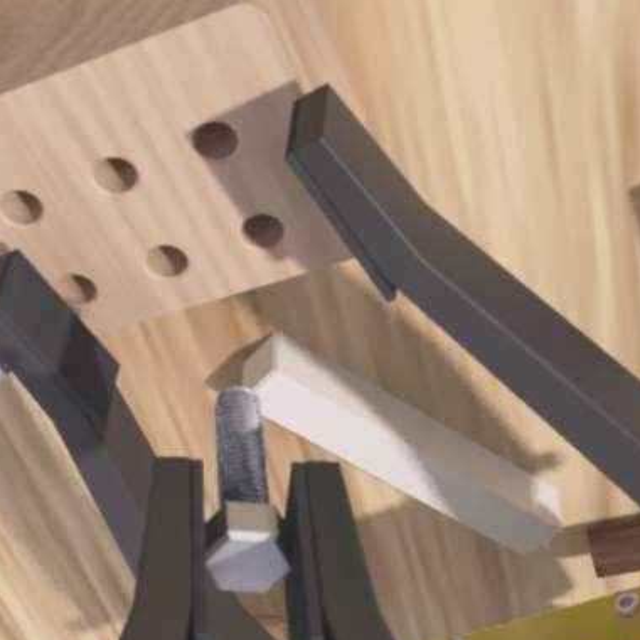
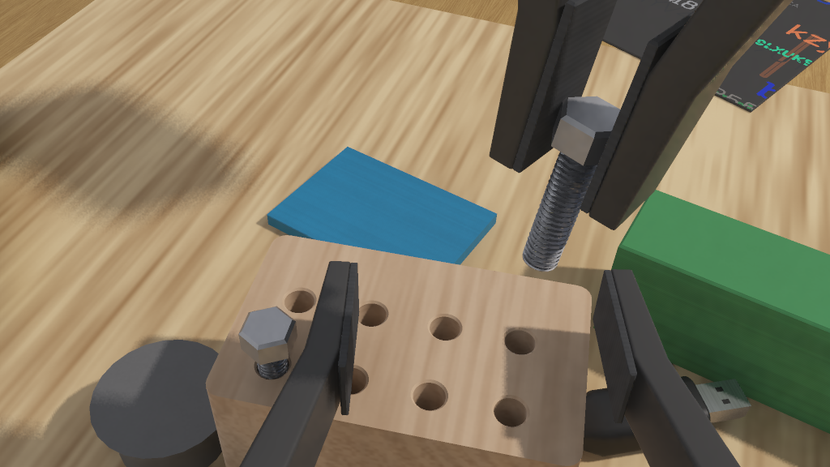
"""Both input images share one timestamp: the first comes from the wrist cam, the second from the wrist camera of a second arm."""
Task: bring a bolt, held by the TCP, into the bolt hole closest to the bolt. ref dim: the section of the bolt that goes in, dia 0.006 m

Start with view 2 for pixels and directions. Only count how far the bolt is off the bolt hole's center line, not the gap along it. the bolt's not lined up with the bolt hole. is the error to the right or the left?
to the left

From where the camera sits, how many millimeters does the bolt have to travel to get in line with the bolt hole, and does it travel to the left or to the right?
0.6 mm, to the right

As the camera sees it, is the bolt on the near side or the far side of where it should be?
the far side

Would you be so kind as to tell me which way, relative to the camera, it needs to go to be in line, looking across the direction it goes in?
Toward the camera

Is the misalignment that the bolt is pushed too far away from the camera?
Yes

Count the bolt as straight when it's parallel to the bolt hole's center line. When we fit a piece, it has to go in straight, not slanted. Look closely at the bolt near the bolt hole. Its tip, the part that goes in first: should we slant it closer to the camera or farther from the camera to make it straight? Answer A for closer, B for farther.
B

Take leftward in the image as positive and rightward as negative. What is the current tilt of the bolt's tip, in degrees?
6.9°

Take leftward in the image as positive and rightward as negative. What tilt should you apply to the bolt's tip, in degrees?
-6.9°

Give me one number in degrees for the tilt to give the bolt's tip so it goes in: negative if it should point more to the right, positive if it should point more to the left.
-6.9°
